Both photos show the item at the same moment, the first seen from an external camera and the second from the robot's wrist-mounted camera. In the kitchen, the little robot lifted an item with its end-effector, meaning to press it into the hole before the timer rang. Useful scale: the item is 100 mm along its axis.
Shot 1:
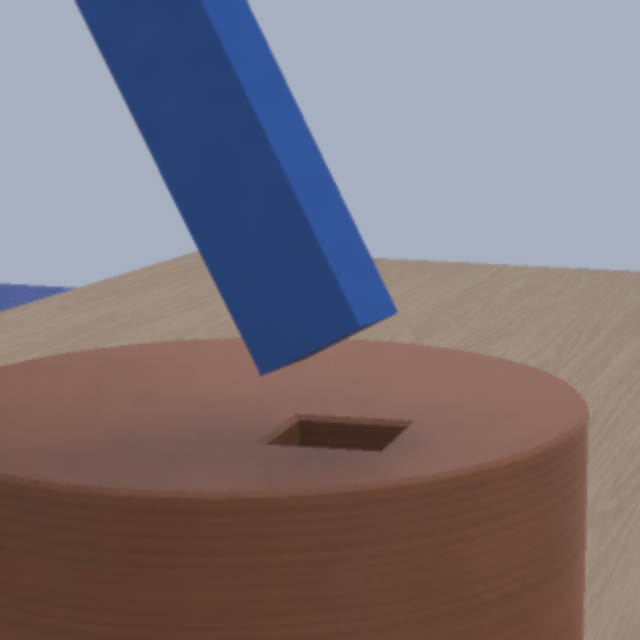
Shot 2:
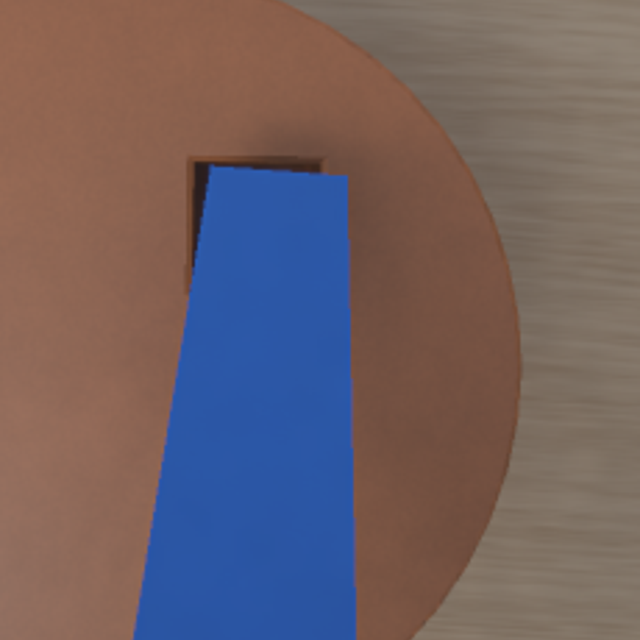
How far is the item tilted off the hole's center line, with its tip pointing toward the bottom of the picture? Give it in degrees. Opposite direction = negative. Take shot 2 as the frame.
-28
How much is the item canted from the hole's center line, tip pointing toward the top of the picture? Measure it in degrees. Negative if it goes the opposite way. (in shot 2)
28
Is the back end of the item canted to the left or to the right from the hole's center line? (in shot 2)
left
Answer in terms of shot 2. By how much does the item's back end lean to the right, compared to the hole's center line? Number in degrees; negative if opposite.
-5
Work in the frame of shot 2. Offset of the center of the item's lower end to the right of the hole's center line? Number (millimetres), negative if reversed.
2
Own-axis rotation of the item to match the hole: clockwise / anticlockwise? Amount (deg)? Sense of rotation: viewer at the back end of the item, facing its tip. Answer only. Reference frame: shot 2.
anticlockwise, 3 deg
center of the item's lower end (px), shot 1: [331, 343]
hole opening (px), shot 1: [336, 431]
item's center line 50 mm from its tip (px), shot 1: [168, 11]
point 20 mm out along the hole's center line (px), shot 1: [333, 292]
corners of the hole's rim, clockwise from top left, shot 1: [260, 442], [298, 415], [408, 421], [377, 449]
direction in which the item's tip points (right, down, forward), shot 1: [0.43, 0.90, 0.10]
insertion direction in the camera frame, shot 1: [-0.02, 0.96, 0.28]
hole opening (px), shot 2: [256, 226]
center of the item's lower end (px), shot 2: [274, 230]
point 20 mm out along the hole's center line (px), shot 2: [262, 232]
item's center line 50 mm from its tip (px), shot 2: [254, 507]
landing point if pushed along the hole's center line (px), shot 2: [269, 226]
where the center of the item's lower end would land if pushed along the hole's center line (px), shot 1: [333, 434]
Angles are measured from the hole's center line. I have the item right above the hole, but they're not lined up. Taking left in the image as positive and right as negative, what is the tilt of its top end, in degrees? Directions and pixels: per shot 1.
25°
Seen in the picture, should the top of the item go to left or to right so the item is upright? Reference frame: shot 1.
right
